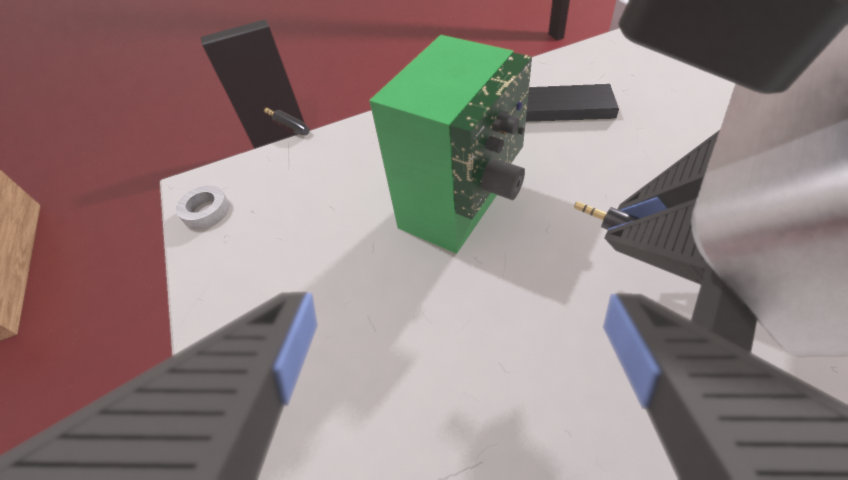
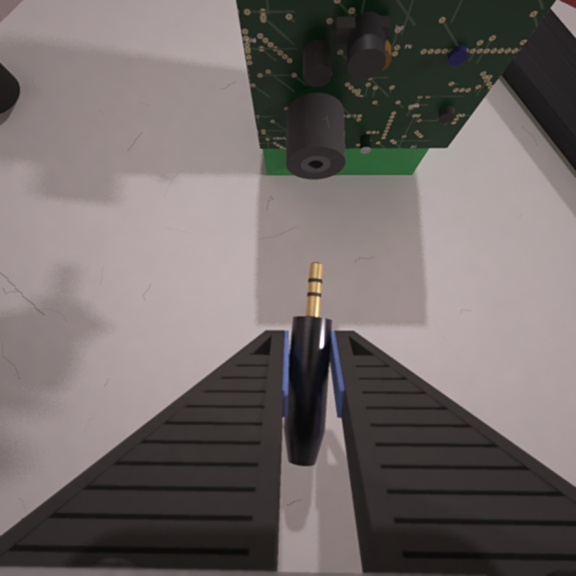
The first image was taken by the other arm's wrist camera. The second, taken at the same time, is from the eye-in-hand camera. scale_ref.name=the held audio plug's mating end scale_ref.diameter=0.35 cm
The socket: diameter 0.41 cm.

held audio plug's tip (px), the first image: (574, 204)
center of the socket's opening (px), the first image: (518, 184)
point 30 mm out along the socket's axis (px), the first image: (582, 205)
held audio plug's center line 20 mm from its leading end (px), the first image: (620, 222)
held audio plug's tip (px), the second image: (316, 263)
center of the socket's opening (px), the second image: (315, 164)
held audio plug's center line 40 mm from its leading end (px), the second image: (303, 432)
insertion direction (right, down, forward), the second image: [0.01, -0.98, 0.20]
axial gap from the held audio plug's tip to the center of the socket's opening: 26.9 mm
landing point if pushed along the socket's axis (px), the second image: (315, 165)
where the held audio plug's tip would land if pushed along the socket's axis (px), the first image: (518, 185)

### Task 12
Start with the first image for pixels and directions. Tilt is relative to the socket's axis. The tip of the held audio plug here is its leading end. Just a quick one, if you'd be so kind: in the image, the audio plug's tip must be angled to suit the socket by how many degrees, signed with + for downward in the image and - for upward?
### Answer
+3.5°

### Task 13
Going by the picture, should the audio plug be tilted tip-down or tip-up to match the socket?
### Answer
tip-down

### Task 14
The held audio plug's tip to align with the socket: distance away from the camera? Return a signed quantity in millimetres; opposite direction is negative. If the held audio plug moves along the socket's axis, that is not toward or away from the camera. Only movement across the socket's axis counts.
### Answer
-0.4

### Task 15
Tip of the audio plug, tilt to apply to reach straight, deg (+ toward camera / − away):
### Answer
3.2°

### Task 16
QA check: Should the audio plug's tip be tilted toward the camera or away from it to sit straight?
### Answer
The tip should be tilted 3.2° toward the camera.

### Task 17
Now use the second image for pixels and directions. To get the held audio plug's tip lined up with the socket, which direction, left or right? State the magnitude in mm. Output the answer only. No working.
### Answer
0.0 mm

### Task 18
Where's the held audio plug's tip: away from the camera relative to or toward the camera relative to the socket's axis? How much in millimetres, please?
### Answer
away, 0.6 mm
